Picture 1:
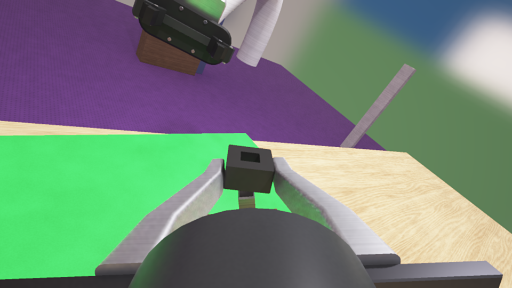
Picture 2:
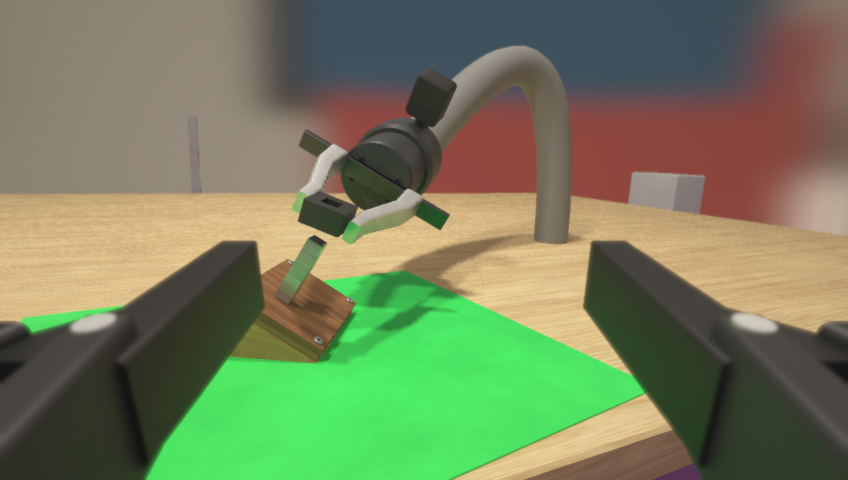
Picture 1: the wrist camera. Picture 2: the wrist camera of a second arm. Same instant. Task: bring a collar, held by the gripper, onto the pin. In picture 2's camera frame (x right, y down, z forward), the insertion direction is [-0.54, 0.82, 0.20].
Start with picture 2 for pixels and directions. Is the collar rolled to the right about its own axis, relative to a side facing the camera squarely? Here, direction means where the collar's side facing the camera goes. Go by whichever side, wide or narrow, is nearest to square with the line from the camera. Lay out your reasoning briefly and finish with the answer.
Across its leading end, its midline runs from [305, 216] to [345, 232]
Square to the camera, that would run from [304, 218] to [346, 230]
So it's rolled about 16° to the left
So: no
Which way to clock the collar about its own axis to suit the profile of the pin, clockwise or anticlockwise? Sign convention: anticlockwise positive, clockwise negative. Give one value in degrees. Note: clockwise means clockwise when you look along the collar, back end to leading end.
2
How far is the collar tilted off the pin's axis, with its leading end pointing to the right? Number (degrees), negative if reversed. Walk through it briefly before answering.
Leading end at [325, 224]
10 mm back along its center line: [329, 210]
If it were straight, that would be at [333, 211]
The difference has a component of 3.6 px to the left
At about 1.64 px/mm, that's 3.6 / 1.64 = 2.2 mm
Its back end leans asin(2.2 / 10) = 13° that way, so its leading end points to the right
So: 13
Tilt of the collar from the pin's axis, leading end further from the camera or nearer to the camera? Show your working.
If it were straight, the collar would be seen about 73° from end-on
It's seen about 70° from end-on
Its back end leans 73 - 70 = 3° nearer to the camera, so its leading end points further from the camera
So: further
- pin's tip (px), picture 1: [246, 192]
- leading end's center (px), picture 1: [246, 178]
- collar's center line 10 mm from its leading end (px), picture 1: [249, 164]
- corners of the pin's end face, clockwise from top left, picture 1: [239, 187], [252, 186], [253, 196], [239, 197]
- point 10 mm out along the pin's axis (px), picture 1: [244, 179]
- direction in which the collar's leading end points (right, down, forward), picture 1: [-0.15, 0.90, 0.42]
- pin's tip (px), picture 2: [318, 239]
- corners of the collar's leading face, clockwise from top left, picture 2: [296, 221], [314, 212], [351, 227], [337, 238]
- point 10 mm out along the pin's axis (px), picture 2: [326, 226]
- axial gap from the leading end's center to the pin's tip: 10.8 mm
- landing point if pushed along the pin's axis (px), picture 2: [317, 238]
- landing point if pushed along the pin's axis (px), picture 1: [247, 191]
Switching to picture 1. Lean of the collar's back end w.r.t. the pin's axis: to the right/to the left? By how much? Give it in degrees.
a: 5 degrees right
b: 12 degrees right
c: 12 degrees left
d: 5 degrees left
b
